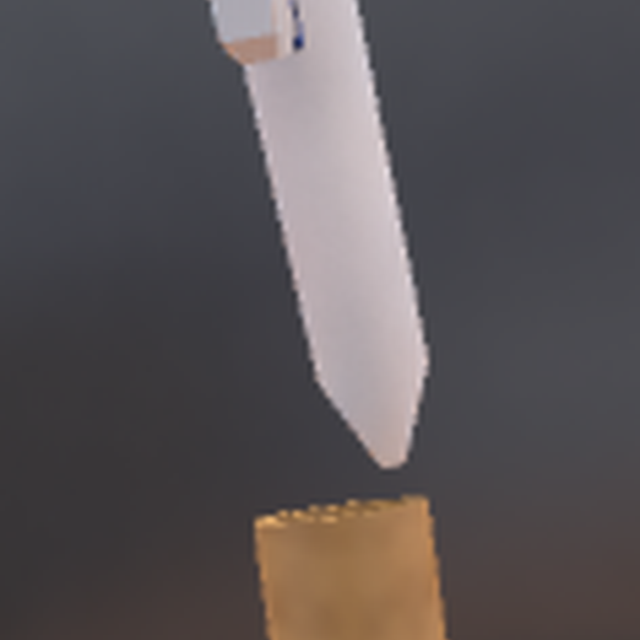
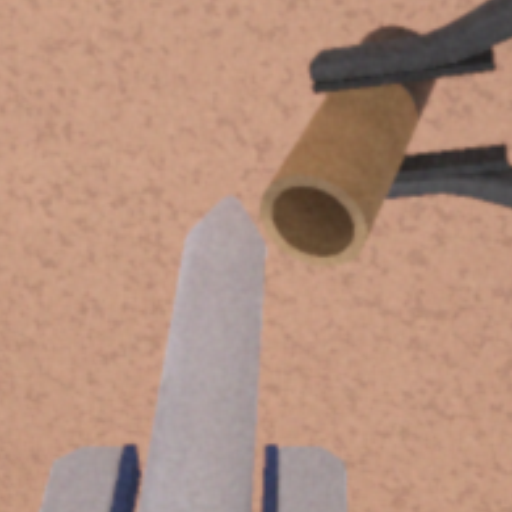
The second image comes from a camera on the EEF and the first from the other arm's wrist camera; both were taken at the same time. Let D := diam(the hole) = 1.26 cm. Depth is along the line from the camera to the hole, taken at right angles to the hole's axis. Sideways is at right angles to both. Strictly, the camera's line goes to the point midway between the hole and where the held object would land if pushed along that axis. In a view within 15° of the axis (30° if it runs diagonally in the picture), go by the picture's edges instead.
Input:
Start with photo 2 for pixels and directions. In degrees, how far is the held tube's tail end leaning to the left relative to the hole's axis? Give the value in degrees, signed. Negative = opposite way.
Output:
-18

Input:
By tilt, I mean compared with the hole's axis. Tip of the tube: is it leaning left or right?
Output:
Left.
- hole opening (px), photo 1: [340, 510]
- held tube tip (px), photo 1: [392, 461]
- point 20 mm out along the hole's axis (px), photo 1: [311, 295]
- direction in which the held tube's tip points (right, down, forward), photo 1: [0.19, 0.90, 0.40]
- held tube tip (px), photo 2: [230, 203]
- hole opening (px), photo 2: [312, 222]
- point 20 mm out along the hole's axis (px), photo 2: [260, 319]
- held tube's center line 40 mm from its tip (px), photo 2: [202, 448]
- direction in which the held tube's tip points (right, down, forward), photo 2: [0.00, -0.52, 0.85]
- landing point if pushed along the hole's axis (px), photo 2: [240, 188]
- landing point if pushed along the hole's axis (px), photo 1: [397, 496]
